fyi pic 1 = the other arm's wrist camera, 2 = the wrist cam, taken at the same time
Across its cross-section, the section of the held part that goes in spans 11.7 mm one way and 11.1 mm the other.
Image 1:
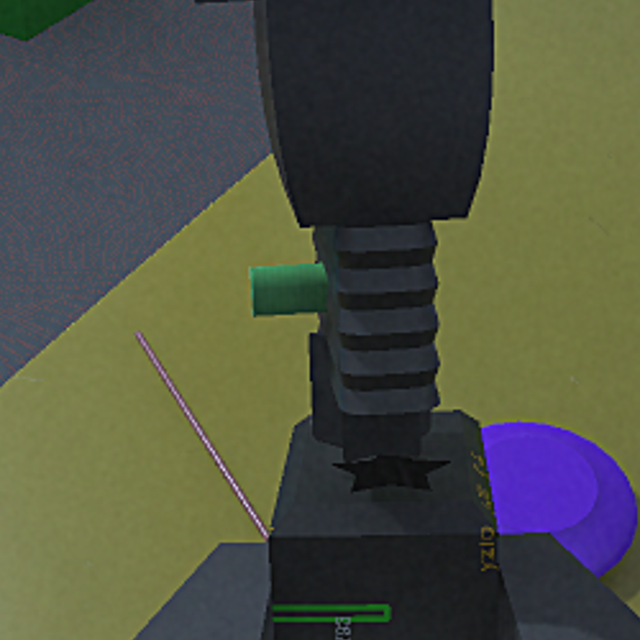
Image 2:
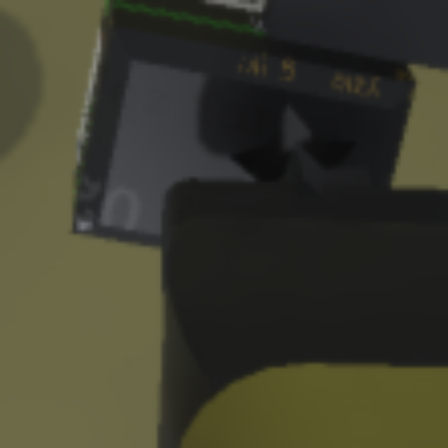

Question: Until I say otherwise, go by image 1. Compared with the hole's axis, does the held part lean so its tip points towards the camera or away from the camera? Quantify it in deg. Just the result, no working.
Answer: 1 deg towards
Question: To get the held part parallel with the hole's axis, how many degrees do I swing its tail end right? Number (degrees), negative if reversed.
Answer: 0
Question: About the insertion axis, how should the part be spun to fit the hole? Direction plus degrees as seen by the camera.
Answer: CW 9°
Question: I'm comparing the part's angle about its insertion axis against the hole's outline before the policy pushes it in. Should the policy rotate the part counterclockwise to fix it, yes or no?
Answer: No.
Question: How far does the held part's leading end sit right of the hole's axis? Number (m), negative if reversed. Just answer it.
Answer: -0.001
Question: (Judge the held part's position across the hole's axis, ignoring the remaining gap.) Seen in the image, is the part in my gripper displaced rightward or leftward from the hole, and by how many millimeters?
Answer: Leftward, 1 mm
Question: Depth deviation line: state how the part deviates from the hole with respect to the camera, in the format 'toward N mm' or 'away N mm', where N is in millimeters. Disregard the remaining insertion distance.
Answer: toward 1 mm
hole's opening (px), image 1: (391, 470)
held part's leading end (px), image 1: (375, 442)
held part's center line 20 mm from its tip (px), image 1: (368, 237)
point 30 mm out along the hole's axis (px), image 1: (381, 165)
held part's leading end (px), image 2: (310, 199)
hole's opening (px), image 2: (295, 169)
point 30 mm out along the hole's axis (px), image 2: (325, 295)
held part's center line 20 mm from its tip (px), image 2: (330, 282)
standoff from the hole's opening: 0.004 m
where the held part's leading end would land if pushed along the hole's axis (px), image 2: (307, 186)
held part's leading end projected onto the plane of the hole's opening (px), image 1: (376, 476)
